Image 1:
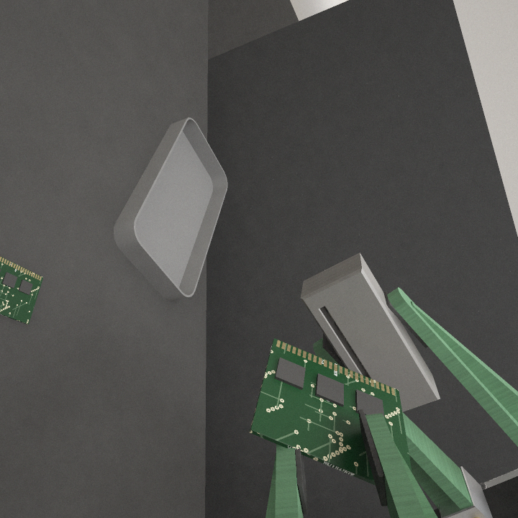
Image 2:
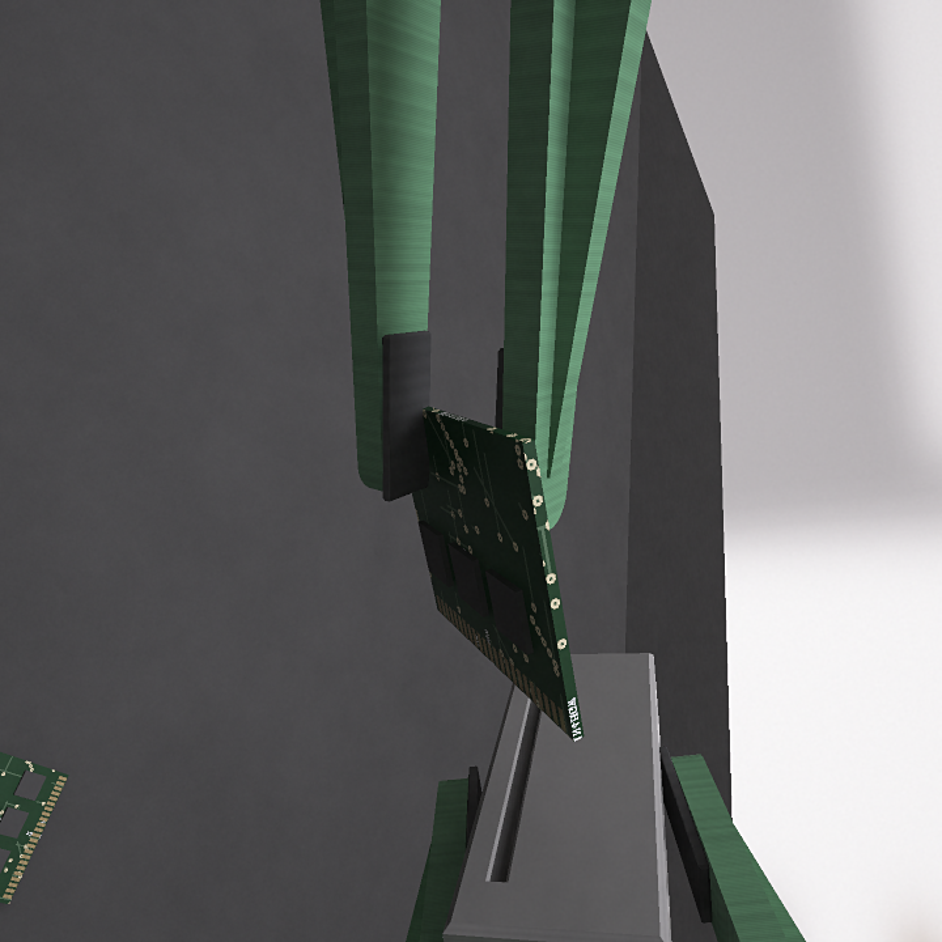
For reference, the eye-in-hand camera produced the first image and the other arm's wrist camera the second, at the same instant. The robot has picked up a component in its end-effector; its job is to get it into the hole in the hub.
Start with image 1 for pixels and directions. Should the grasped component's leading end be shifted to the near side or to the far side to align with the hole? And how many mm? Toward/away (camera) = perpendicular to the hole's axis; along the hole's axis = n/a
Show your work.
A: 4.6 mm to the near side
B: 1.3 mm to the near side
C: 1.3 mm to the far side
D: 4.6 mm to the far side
Image 1: leading end at [335, 365], hole at [353, 357]
Image 2: leading end at [498, 663], hole at [524, 754]
Let g be the gap along the axis, d the offset away from image 1's camera, and s the offset to the right in image 1
s ≈ -6.8 mm
In image 1 it looks 2.7 mm out along the axis: 0.57 g + 0.82 d + 0.03 s = 2.7
In image 2 it looks 14.0 mm out along the axis: 0.81 g - 0.44 d - 0.37 s = 14.0
Solving: g = 11.7 mm, d = -4.6 mm
So: D
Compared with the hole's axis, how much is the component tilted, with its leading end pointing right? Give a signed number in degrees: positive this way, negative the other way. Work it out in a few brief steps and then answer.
Leading end at [335, 365]
30 mm back along its center line: [333, 432]
If it were straight, that would be at [334, 427]
The difference has a component of 1.8 px left
At about 3.45 px/mm, that's 1.8 / 3.45 = 0.5 mm
Its back end leans asin(0.5 / 30) = 1° that way, so its leading end points right
So: 1
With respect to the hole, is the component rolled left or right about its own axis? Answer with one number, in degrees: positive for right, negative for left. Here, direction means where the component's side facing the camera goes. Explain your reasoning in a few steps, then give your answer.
Across its leading end, its midline runs from [274, 339] to [396, 390]
Matched to the hole, that would run from [301, 315] to [366, 410]
So it's rolled about 36° left
So: -36
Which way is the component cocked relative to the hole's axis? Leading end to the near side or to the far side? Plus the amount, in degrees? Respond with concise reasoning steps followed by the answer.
If it were straight, the component would be seen about 36° from end-on
It's seen about 40° from end-on
Its back end leans 40 - 36 = 4° to the far side, so its leading end points to the near side
So: near side, 4°
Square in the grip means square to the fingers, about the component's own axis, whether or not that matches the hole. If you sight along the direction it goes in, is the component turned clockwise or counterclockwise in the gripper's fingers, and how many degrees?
Clockwise, 30 degrees
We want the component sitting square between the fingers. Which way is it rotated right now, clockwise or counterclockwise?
Right now it's rotated clockwise, by 30°.
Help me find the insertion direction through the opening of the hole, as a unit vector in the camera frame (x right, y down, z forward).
[0.17, -0.37, 0.91]
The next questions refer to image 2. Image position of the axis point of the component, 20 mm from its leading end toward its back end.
[475, 549]
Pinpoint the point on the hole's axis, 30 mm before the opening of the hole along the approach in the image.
[500, 574]
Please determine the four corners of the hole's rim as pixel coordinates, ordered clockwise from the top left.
[536, 671], [547, 671], [505, 879], [489, 878]
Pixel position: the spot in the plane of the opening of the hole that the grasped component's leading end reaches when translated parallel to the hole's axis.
[506, 726]
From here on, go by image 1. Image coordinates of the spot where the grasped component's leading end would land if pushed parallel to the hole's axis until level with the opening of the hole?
[335, 347]
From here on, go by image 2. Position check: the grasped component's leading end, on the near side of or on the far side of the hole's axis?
far side
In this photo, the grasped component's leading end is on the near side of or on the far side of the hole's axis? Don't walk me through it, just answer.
far side
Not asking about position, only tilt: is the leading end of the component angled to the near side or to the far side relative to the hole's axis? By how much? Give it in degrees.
far side, 2°
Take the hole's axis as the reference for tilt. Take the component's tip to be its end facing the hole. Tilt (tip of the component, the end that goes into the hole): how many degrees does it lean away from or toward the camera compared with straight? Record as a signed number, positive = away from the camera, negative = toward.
2°
